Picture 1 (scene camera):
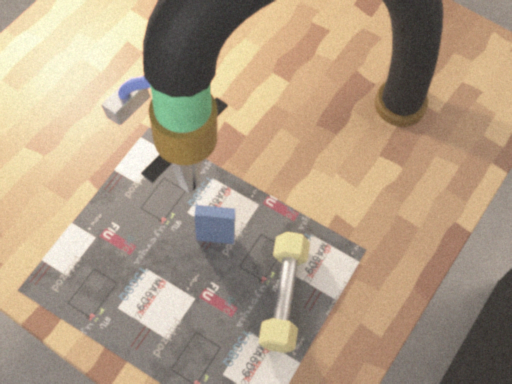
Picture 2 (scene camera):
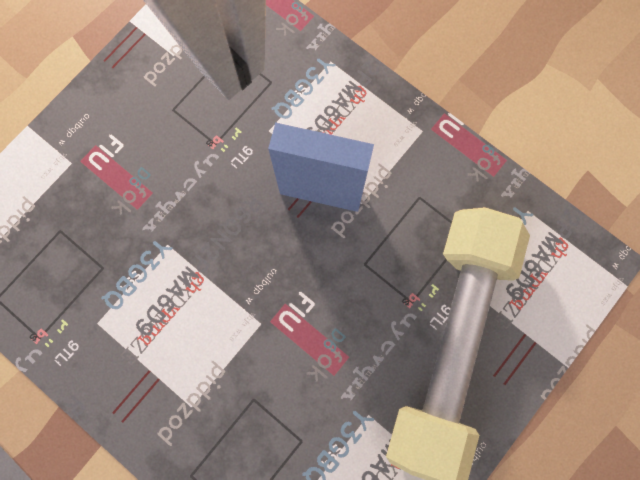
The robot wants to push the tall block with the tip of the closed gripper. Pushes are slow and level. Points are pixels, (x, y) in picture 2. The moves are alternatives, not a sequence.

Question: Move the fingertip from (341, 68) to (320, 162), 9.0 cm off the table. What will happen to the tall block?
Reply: It starts to tip over.

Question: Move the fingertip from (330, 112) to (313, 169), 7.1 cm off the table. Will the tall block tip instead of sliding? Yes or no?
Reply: Yes
